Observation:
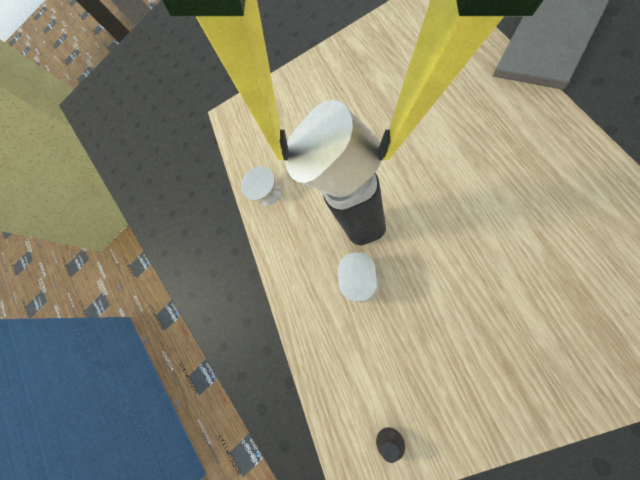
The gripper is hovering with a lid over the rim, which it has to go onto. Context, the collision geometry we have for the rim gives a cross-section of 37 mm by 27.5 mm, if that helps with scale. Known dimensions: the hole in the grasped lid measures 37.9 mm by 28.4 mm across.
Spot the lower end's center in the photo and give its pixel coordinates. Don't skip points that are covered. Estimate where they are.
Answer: (349, 164)
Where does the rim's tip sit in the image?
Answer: (347, 181)
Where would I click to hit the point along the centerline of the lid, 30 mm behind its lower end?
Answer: (319, 145)
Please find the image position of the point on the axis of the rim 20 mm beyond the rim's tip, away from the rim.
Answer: (341, 165)
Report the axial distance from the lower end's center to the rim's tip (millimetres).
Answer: 18.1 mm
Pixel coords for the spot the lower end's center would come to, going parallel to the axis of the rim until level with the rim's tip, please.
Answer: (354, 178)
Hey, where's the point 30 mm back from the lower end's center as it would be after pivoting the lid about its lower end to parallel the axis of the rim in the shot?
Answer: (339, 132)
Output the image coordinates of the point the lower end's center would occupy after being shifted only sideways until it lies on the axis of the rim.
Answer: (342, 167)
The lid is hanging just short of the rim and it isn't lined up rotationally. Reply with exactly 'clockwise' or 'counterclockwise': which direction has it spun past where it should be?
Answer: counterclockwise
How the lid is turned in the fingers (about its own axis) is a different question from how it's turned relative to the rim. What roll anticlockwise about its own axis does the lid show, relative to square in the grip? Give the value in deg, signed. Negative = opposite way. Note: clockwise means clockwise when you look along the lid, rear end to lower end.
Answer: 30
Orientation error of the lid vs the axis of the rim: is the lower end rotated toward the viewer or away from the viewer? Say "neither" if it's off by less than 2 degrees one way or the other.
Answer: neither
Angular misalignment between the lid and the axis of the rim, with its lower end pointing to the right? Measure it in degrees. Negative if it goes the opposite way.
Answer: 22
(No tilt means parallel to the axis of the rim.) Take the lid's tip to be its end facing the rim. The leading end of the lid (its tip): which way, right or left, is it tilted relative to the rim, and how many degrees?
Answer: Right, 22°
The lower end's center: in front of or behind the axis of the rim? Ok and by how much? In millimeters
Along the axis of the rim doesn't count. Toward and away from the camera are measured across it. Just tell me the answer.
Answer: behind, 0.2 mm
